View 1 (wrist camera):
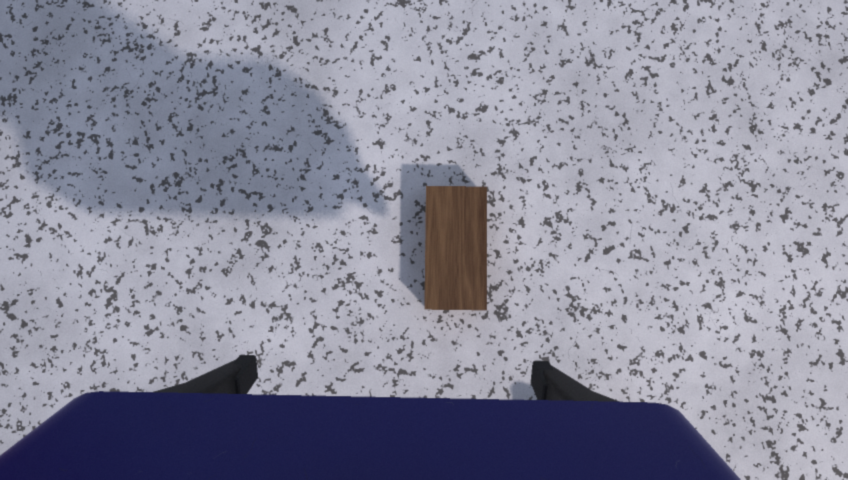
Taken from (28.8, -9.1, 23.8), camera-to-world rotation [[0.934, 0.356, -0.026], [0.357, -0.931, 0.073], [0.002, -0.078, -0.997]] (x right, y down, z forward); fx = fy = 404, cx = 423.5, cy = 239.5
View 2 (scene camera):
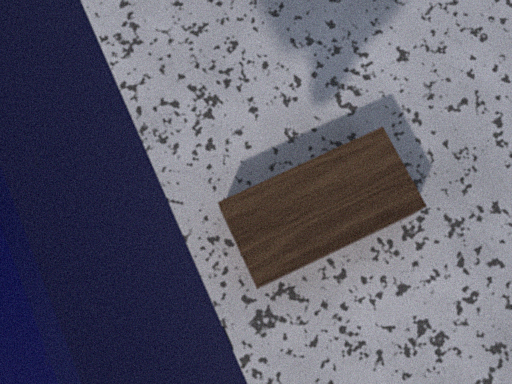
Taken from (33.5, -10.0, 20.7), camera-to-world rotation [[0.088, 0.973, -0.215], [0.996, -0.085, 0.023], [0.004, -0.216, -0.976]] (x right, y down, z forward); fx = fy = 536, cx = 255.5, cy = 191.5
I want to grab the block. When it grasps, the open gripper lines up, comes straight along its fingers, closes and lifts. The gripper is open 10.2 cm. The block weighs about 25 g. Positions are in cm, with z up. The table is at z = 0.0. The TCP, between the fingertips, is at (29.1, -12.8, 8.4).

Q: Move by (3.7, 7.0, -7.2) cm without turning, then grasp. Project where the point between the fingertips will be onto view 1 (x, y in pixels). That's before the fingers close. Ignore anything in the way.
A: (510, 243)

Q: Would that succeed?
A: Yes.

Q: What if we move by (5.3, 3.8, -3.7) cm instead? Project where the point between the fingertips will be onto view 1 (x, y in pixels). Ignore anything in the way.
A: (535, 313)

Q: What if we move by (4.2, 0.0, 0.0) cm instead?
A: (498, 409)
